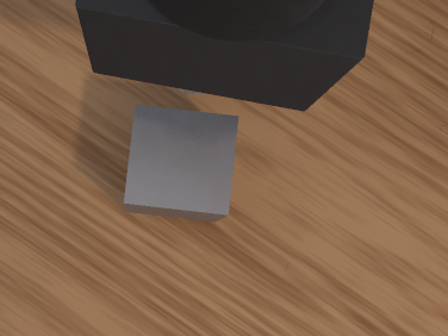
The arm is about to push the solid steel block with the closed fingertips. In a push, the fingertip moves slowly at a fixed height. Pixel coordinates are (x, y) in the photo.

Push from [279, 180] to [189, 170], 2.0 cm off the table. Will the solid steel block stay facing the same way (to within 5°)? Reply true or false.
true
